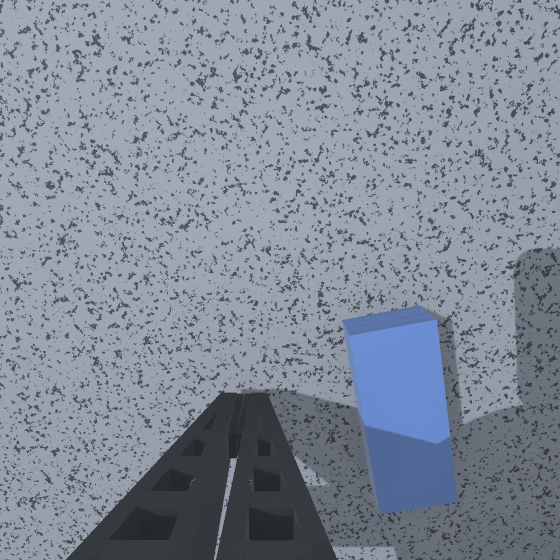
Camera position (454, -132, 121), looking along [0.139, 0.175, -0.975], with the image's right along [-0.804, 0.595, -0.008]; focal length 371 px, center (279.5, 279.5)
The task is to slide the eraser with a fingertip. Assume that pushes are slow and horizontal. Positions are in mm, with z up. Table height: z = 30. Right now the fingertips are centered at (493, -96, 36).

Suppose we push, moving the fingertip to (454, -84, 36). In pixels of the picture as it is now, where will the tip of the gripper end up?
(398, 355)

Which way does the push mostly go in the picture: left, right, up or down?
right

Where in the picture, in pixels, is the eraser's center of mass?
(399, 410)

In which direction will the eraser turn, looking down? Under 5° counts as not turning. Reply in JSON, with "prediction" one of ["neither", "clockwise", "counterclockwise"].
{"prediction": "clockwise"}
